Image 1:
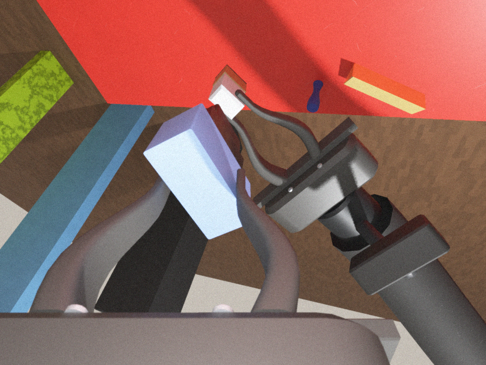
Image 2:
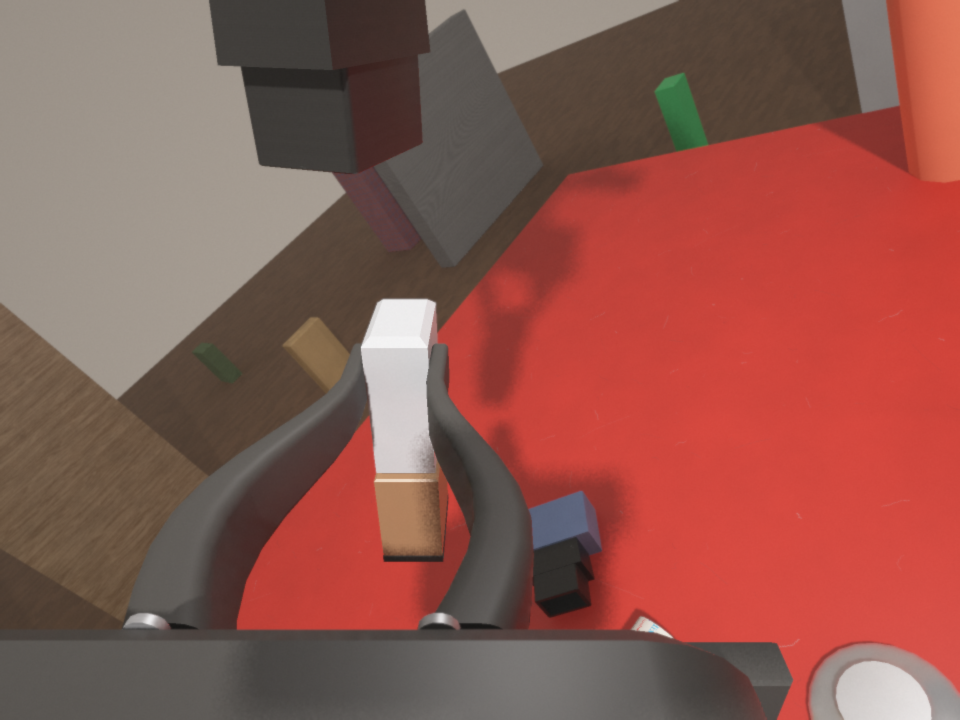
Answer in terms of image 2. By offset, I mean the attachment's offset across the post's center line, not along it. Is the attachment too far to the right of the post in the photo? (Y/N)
N
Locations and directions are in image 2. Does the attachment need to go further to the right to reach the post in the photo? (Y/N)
Y
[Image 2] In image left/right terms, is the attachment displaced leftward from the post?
Yes
